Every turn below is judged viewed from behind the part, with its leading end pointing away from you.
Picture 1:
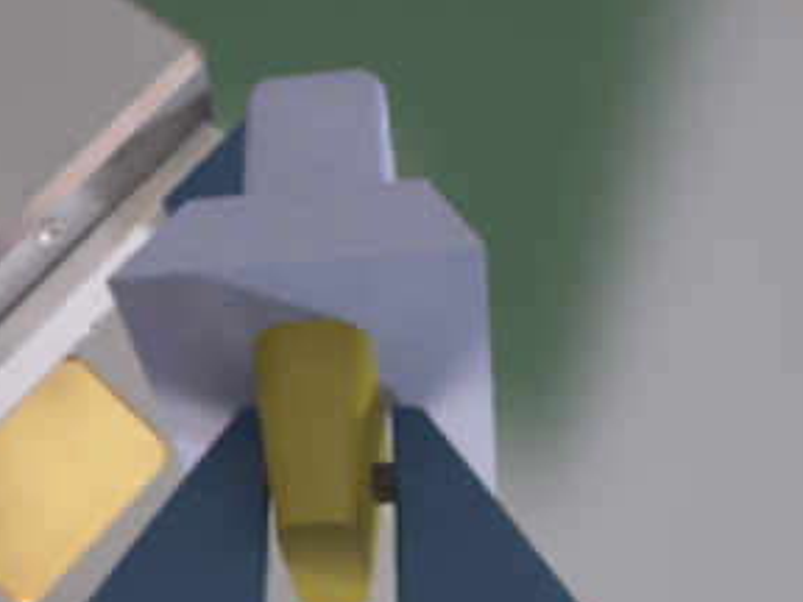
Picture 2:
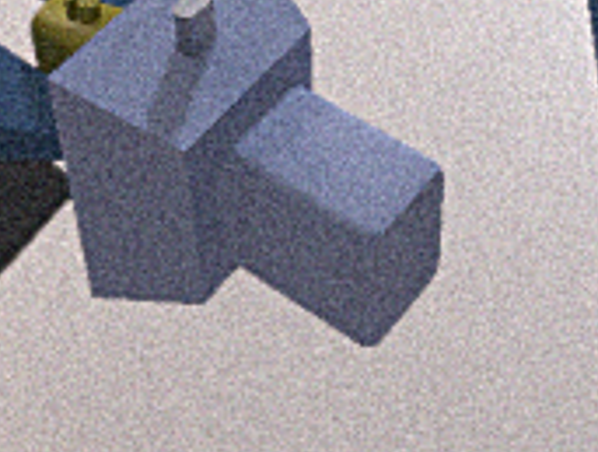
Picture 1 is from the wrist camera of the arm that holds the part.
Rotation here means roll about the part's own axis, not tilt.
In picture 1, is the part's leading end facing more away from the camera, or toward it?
Away

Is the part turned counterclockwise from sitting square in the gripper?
Yes
